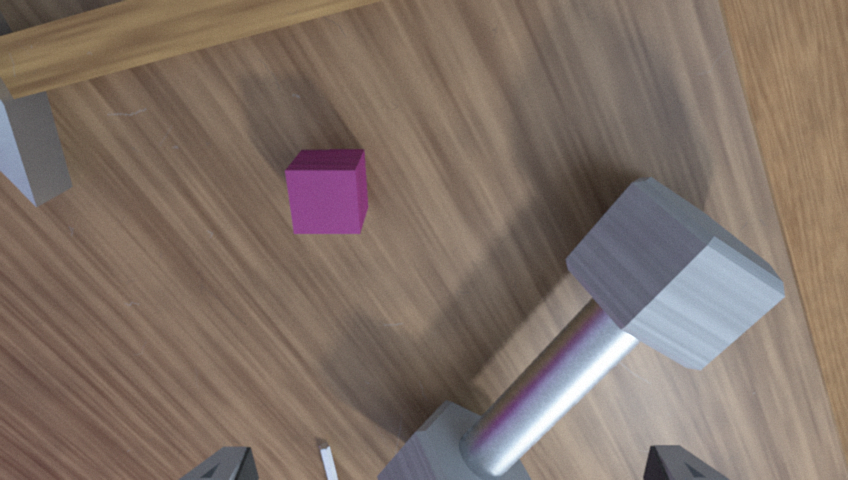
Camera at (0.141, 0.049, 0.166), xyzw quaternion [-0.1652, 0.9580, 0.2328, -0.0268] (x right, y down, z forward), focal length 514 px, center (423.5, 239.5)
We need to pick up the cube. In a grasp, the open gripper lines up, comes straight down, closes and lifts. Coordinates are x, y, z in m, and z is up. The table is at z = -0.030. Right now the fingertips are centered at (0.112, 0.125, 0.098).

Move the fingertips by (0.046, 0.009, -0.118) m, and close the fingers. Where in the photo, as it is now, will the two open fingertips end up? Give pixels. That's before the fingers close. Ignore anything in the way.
(230, 195) and (418, 191)

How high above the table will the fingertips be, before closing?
0.010 m

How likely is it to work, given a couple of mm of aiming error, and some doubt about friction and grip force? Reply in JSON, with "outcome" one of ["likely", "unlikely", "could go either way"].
{"outcome": "likely"}
